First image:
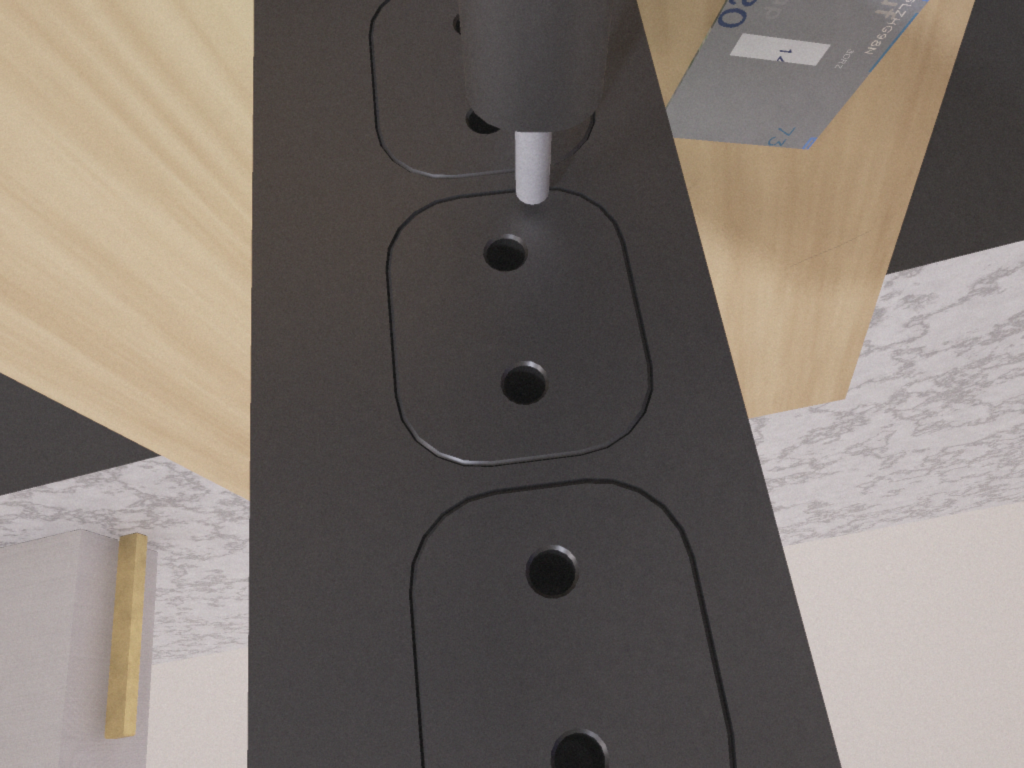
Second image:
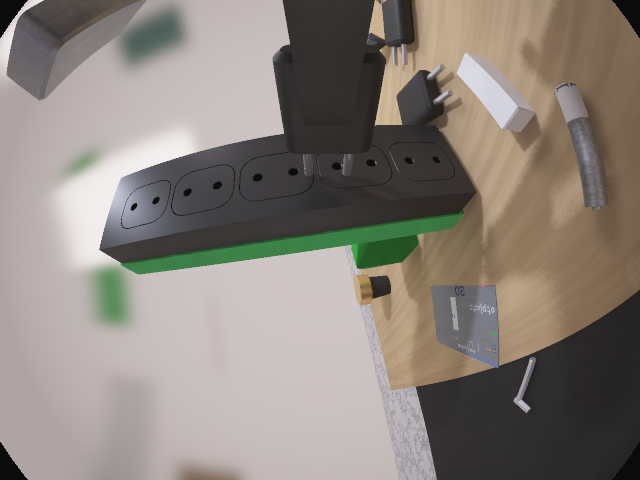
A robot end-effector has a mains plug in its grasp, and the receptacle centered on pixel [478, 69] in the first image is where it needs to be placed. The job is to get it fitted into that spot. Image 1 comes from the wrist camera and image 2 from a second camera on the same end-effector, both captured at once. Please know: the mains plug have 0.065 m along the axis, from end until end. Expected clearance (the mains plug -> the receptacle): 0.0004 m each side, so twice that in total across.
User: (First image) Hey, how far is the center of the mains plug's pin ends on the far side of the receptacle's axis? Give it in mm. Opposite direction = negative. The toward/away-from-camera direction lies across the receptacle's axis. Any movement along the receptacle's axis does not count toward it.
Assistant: -14.8

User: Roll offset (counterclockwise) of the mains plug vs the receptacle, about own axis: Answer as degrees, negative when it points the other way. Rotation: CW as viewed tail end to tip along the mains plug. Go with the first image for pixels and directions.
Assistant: -8

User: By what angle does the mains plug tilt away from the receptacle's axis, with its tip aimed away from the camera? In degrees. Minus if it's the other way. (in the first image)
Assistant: 0

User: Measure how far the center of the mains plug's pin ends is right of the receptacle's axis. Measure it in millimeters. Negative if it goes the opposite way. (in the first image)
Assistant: 7.4

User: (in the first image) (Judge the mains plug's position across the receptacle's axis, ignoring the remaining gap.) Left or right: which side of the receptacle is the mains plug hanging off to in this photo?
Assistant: right

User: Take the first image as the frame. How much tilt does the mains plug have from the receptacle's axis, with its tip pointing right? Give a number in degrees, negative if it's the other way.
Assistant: 0
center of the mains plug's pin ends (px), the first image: (533, 137)
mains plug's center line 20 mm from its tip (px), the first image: (534, 19)
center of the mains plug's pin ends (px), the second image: (327, 173)
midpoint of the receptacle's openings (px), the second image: (354, 164)
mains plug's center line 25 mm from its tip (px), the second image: (328, 135)
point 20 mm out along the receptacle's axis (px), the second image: (358, 135)
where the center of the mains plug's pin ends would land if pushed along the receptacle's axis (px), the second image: (327, 175)
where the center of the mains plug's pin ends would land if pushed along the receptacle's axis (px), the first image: (533, 145)

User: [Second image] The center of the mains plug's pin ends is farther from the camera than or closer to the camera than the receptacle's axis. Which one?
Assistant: closer

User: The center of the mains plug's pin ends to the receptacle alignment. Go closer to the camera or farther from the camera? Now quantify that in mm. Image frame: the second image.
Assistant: farther, 9.8 mm
